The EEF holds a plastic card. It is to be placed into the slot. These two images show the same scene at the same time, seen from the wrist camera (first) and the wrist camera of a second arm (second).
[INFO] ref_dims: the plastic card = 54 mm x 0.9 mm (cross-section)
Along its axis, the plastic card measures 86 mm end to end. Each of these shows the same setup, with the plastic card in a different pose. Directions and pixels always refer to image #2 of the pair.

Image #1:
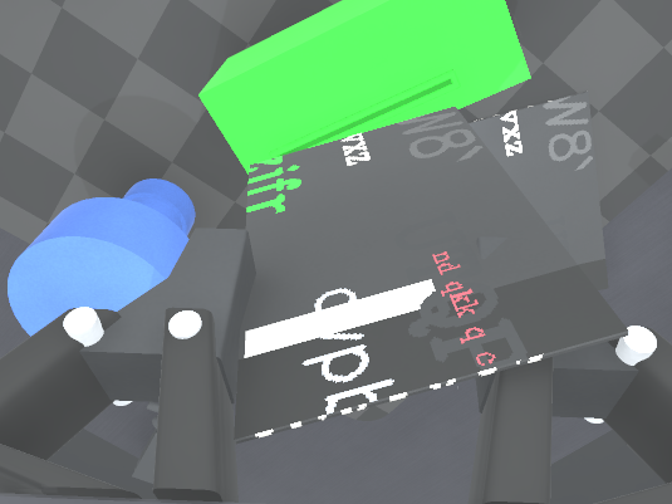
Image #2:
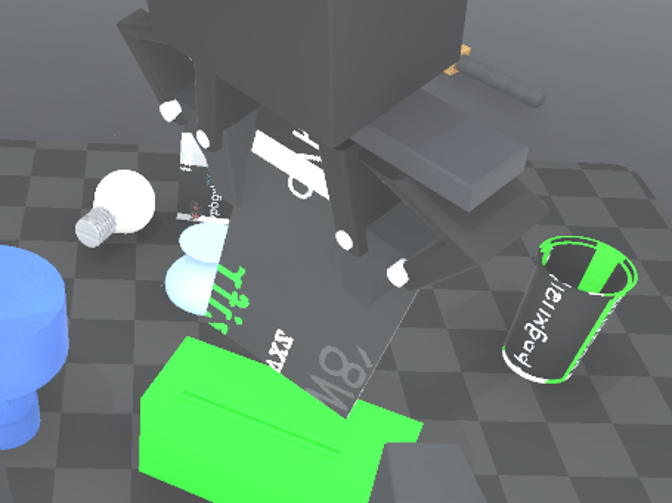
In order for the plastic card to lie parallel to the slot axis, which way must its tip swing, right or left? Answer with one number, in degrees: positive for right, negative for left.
7
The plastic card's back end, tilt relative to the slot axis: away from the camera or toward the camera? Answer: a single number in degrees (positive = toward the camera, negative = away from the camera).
6
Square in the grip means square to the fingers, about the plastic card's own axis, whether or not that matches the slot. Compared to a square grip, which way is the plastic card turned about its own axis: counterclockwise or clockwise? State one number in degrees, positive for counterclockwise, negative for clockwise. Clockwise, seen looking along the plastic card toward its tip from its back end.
15
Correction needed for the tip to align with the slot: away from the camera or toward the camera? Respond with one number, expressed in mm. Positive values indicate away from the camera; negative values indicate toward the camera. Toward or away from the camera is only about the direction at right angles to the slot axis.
-4
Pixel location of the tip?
[273, 368]

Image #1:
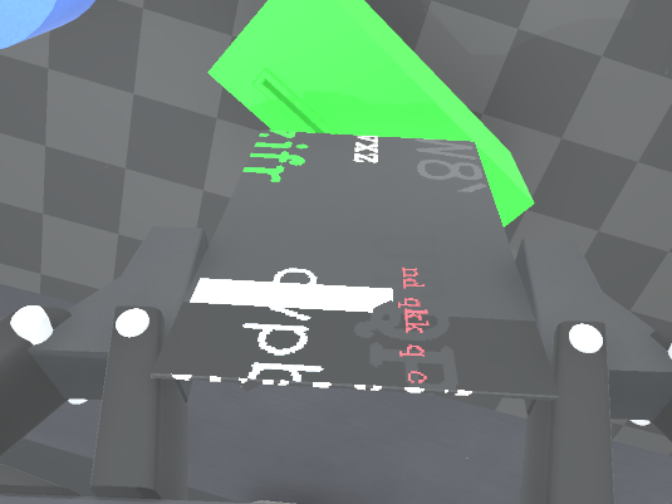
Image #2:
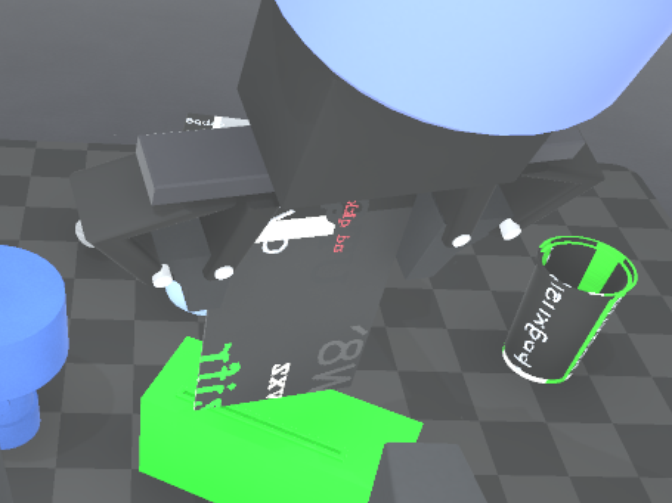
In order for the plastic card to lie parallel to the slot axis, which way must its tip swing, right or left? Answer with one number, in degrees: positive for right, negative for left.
2
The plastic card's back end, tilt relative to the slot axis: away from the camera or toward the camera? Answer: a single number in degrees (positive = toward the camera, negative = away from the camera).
2
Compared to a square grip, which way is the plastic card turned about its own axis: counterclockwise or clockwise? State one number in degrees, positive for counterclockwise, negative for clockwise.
-2
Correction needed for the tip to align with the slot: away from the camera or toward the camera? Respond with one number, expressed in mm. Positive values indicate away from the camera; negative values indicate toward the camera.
-8
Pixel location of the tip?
[273, 397]
